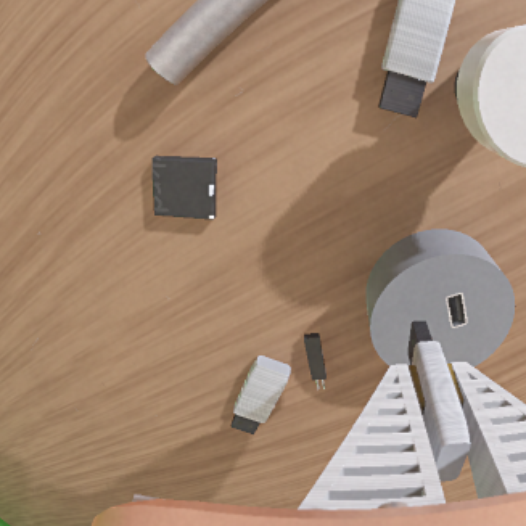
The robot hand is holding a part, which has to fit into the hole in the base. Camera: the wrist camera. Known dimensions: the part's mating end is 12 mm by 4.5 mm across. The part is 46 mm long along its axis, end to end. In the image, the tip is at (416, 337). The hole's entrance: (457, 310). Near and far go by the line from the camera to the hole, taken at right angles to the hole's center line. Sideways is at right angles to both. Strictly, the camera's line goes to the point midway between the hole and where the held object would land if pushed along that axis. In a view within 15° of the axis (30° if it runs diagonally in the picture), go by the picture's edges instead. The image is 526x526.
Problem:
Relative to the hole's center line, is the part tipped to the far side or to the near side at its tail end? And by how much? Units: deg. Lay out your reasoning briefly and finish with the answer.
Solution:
If it were straight, the part would be seen about 39° from end-on
It's seen about 39° from end-on
Its tail end leans 39 - 39 = 0°
Answer: 0 degrees
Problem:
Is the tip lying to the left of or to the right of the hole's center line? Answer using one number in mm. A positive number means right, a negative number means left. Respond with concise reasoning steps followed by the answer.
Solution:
Tip at (416, 337), hole at (457, 310)
Gap along the axis ≈ 13.4 mm
Pushed straight in, it lands at (409, 312)
Its miss has a component of 45.0 px left
Scale that way ≈ 3.02 px/mm
Offset = 45.0 / 3.02 = 14.9 mm
Answer: -14.9
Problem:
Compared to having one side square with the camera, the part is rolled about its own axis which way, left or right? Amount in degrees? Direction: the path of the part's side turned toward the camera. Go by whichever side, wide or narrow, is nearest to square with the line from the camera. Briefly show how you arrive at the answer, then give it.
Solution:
Across its tip, its midline runs from (409, 337) to (423, 336)
Square to the camera, that would run from (409, 339) to (423, 334)
So it's rolled about 19° right
Answer: 19 degrees right
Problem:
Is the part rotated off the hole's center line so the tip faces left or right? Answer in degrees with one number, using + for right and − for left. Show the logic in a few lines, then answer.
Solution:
Tip at (416, 337)
30 mm back along its center line: (436, 410)
If it were straight, that would be at (437, 410)
The difference has a component of 0.4 px left
At about 4.13 px/mm, that's 0.4 / 4.13 = 0.1 mm
Its tail end leans asin(0.1 / 30) = 0° that way
Answer: 0
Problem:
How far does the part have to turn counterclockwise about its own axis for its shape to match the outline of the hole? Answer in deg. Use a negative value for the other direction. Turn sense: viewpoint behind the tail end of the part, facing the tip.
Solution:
18
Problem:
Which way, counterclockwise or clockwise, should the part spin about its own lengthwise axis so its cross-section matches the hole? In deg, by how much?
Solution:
18 degrees counterclockwise
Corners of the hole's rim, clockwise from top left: (447, 298), (461, 293), (465, 323), (452, 326)
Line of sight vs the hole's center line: 38 degrees
